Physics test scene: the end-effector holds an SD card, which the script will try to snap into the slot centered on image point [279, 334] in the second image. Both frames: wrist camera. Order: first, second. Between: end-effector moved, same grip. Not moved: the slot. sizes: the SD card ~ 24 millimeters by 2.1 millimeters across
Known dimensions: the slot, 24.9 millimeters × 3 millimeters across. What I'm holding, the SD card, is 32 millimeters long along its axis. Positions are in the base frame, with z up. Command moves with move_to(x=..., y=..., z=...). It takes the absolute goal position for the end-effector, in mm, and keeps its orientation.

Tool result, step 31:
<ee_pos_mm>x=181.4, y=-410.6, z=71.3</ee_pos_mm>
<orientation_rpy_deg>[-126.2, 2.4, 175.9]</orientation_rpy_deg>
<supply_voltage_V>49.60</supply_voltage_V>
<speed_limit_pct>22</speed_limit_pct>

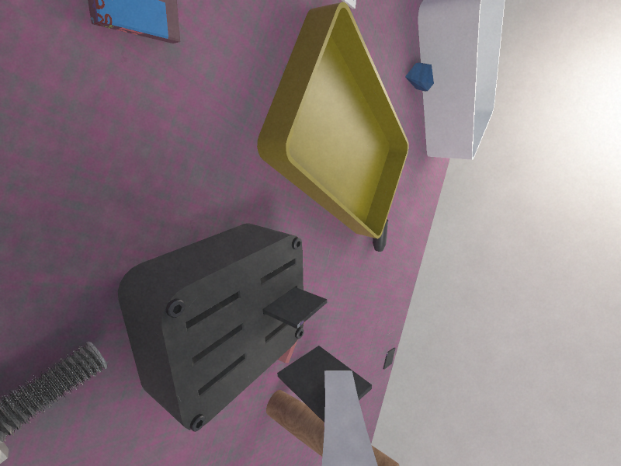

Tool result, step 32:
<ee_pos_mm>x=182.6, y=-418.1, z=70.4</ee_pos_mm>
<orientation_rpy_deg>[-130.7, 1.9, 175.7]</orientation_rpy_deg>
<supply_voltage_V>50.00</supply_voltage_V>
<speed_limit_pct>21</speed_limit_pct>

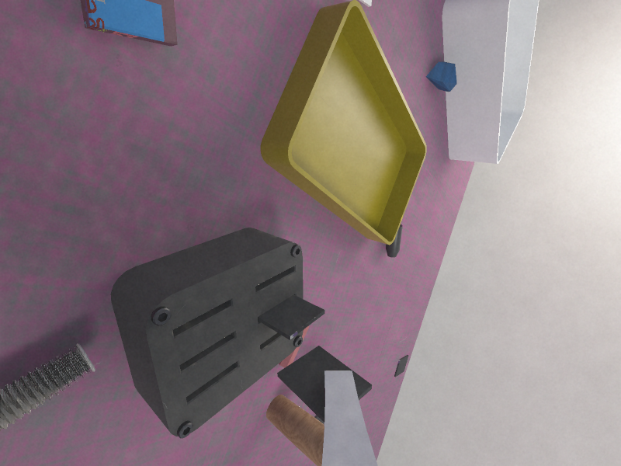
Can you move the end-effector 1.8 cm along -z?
move_to(x=182.6, y=-418.1, z=52.4)
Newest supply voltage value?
50.00 V
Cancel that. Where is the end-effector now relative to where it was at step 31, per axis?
x=1.2, y=-7.5, z=-0.9
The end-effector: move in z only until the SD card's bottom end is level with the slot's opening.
move_to(x=182.6, y=-418.1, z=51.3)
